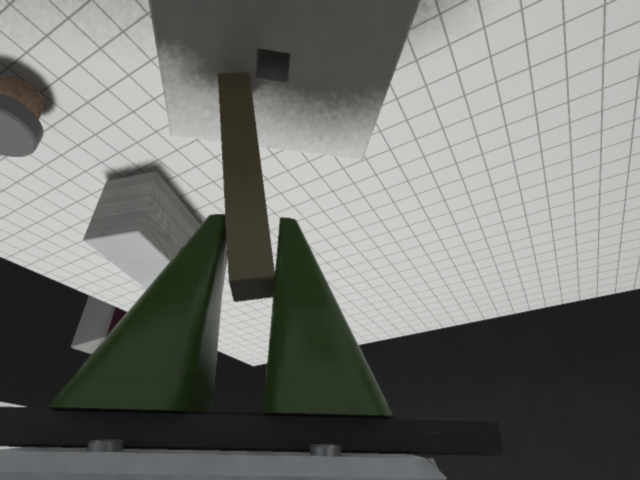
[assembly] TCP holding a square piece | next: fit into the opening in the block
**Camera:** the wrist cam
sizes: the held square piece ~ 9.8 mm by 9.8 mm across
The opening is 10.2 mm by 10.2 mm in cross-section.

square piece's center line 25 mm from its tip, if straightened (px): (225, 138)
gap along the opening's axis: 2.5 mm
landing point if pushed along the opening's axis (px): (236, 81)
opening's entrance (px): (272, 66)
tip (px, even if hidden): (235, 85)
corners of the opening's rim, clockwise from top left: (257, 48), (290, 54), (287, 83), (255, 78)
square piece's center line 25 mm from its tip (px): (239, 138)
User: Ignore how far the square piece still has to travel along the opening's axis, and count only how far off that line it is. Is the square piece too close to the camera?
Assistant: No.
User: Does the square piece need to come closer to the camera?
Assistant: Yes.
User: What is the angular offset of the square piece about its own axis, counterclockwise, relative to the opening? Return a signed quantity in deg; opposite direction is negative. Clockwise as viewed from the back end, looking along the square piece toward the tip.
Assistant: 6.1
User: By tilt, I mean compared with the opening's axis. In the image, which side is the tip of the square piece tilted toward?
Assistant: Left
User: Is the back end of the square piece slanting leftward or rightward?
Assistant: It slants rightward.
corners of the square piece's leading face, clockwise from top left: (219, 73), (247, 72), (250, 96), (222, 98)
